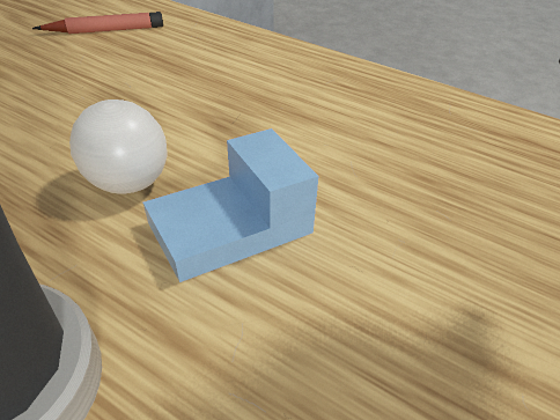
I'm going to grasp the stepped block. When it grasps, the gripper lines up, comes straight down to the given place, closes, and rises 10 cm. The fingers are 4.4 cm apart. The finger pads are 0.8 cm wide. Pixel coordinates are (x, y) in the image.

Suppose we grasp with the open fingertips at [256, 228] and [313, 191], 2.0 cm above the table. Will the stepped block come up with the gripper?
Yes
